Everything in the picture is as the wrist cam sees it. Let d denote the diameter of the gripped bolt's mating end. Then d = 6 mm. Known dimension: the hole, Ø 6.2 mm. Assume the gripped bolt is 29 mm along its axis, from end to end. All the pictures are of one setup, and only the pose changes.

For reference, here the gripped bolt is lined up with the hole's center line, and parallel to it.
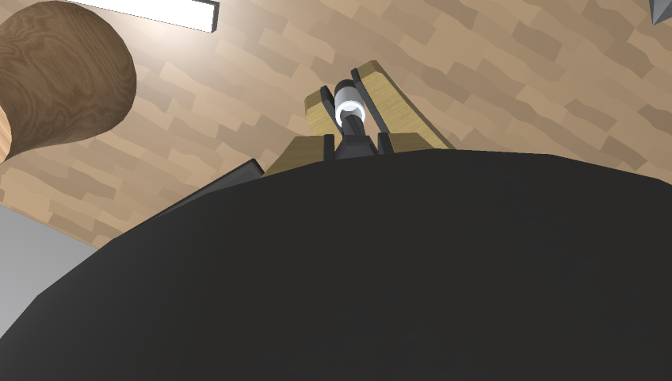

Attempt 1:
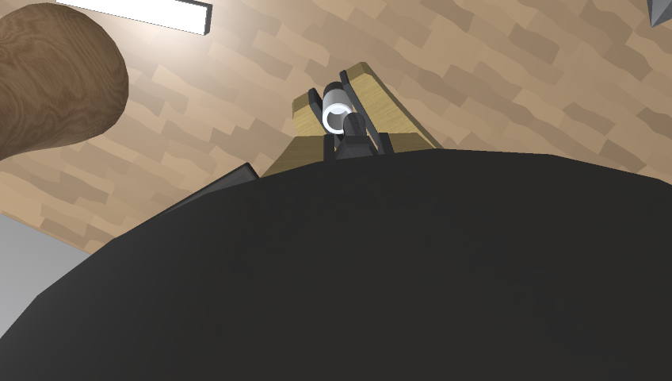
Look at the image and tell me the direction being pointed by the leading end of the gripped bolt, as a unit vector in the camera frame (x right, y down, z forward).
[0.01, -0.44, 0.90]

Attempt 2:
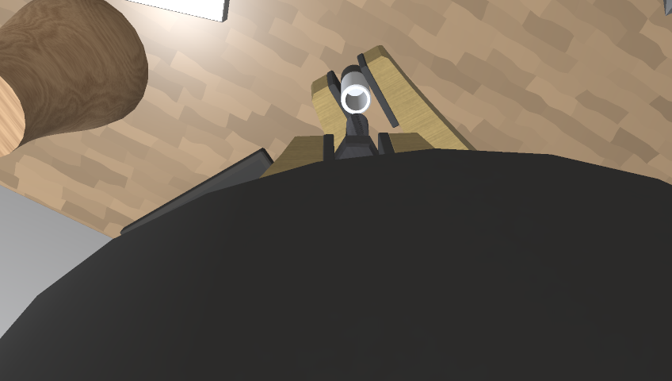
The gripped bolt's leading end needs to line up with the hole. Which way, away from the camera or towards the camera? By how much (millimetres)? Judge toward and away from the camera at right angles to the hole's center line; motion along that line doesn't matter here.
towards, 3.2 mm
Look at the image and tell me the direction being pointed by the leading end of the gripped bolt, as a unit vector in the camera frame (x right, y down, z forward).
[0.04, -0.42, 0.90]

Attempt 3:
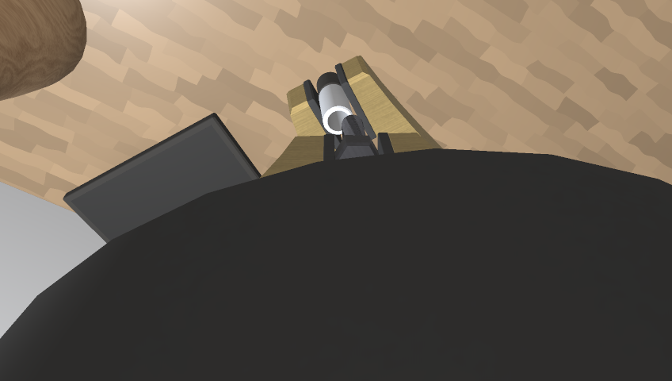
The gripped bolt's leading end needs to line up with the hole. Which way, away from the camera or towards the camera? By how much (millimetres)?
away, 1.1 mm
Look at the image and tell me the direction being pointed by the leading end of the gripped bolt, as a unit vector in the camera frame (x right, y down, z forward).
[-0.02, -0.40, 0.91]

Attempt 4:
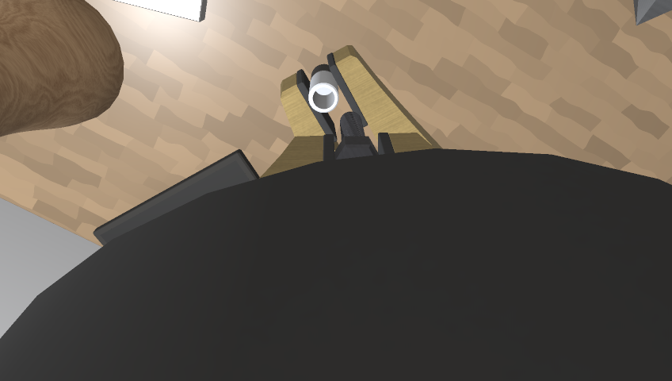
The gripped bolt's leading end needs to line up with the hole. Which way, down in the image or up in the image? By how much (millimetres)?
up, 3.3 mm
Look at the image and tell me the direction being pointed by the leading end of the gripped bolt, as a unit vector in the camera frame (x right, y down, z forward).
[-0.03, -0.45, 0.89]

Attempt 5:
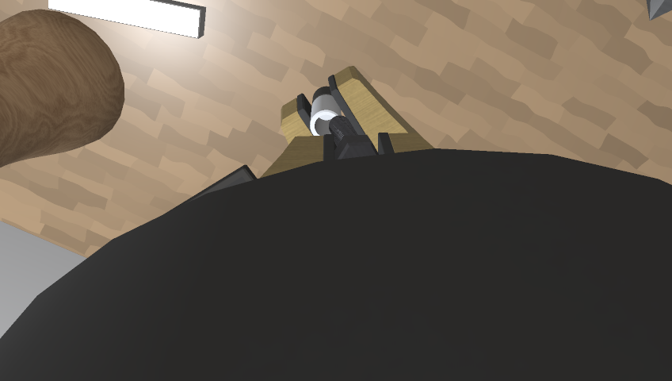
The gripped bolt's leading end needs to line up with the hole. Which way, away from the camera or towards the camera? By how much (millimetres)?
away, 0.2 mm
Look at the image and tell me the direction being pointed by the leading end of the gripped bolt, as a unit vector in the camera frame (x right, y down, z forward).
[-0.15, -0.40, 0.91]

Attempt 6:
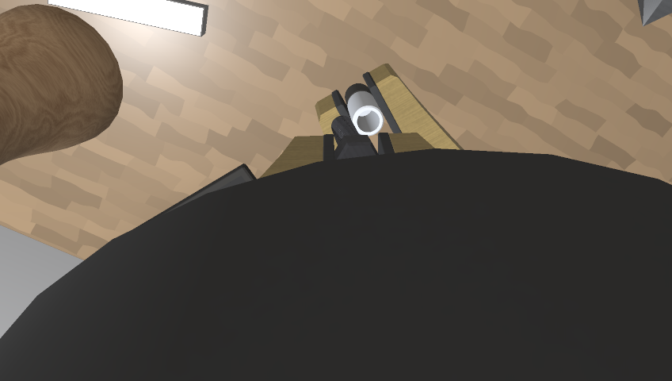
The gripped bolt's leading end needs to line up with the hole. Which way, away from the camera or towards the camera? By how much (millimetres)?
away, 2.4 mm
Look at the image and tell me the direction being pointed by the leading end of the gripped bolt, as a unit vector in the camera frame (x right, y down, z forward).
[-0.12, -0.39, 0.91]
